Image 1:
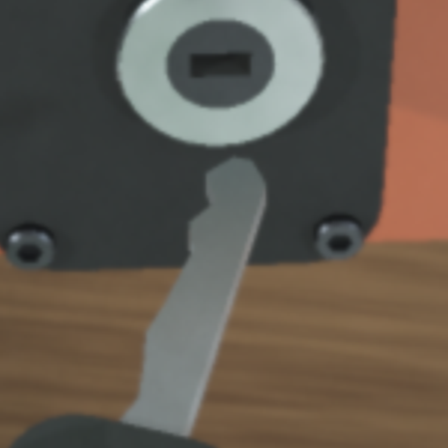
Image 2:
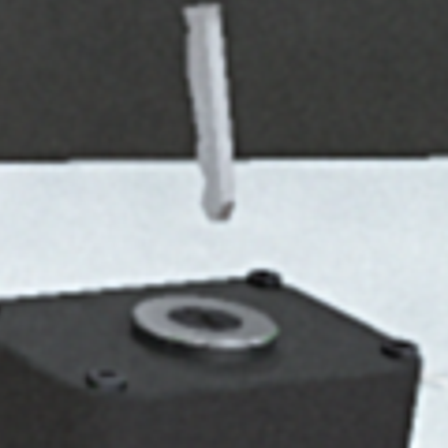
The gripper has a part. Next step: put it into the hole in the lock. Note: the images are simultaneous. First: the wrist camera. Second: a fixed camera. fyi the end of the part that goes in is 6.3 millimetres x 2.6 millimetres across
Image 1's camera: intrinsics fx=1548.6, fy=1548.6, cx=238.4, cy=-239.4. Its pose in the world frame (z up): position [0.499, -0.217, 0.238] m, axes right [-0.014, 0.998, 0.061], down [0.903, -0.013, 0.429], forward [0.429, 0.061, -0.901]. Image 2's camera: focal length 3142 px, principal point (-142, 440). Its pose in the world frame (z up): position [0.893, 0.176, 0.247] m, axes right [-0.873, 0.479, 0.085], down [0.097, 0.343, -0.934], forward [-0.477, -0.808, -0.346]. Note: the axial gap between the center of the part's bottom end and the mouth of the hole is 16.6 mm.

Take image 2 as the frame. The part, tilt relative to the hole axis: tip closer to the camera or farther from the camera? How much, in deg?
13 deg closer
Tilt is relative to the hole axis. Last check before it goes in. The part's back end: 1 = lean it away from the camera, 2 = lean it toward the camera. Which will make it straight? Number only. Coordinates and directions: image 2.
2
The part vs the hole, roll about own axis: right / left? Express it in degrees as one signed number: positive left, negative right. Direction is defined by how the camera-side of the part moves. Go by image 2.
1
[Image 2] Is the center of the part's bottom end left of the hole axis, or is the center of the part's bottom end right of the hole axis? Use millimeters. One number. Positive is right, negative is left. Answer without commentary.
0.3
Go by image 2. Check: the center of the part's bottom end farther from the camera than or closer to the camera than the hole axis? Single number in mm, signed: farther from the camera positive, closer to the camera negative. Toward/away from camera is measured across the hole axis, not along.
-1.6
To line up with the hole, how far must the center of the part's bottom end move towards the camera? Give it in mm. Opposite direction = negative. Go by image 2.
-1.6
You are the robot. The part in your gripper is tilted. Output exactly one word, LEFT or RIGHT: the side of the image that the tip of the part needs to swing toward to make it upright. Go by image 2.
LEFT
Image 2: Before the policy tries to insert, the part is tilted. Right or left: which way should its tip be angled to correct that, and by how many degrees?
Left, 13 degrees
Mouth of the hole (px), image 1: (220, 64)
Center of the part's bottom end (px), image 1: (242, 168)
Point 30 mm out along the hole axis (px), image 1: (236, 257)
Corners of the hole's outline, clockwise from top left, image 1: (189, 53), (251, 52), (251, 75), (189, 77)
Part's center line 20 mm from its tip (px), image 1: (189, 317)
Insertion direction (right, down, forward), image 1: [-0.06, -0.43, 0.90]
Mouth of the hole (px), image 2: (204, 319)
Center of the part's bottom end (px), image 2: (219, 221)
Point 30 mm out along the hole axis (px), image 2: (228, 136)
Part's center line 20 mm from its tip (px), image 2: (207, 94)
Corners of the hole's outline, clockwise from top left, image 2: (184, 313), (200, 311), (225, 325), (209, 326)
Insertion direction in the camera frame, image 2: [-0.09, 0.93, 0.35]
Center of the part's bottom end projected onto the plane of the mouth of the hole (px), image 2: (206, 322)
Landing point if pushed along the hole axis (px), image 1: (233, 69)
